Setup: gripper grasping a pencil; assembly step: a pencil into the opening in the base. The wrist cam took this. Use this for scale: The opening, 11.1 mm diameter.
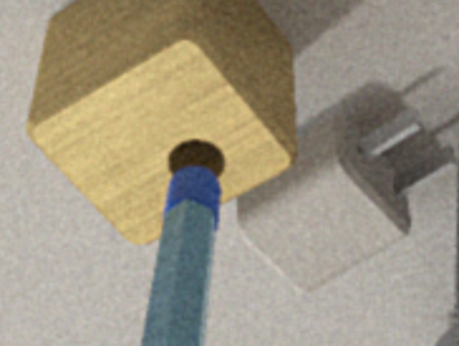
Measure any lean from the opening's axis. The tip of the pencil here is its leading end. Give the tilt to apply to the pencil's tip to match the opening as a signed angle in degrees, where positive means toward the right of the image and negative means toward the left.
-2°
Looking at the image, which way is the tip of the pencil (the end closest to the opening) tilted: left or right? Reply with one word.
right
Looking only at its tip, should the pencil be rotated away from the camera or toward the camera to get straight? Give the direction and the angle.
Toward the camera, 14°
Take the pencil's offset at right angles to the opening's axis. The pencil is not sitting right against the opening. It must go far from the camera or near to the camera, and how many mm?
Far from the camera, by 10 mm.
